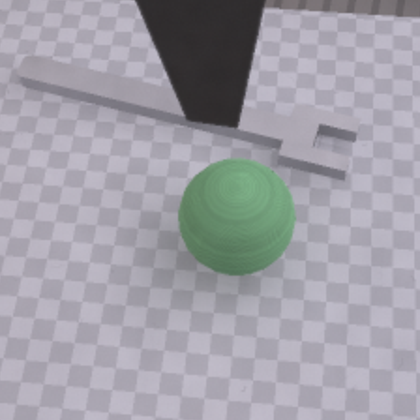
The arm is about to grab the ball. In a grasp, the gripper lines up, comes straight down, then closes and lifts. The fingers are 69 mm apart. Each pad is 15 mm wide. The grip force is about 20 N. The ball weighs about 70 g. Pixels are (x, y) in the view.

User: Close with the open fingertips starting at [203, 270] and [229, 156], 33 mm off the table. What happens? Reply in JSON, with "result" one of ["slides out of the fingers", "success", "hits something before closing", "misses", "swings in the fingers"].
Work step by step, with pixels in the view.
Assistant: Way in: clear.
The fingers overlap it by 28 mm from their tips.
Width at the pads: 59 mm
Once gripped, the pads press on it about 15° from head-on.
Weight: about 70 g
Center of mass: [236, 217], 11 mm horizontally from the middle of where it's gripped
The pads can hold that.
Answer: {"result": "success"}
